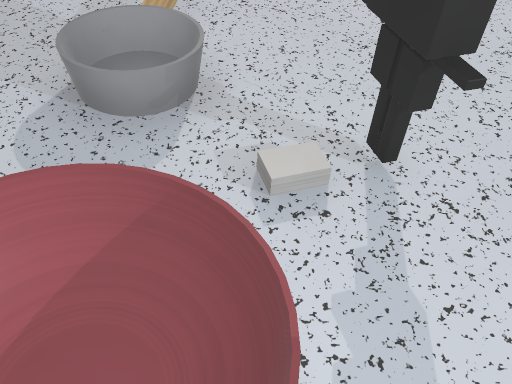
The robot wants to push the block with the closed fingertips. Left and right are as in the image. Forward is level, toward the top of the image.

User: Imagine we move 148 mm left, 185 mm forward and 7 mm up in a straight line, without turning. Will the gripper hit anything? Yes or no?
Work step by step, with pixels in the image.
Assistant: Path of the gripper's tip: (380, 151) to (196, 20)
Height above the table: 8 mm to 15 mm
Nothing is in the way.
Answer: No
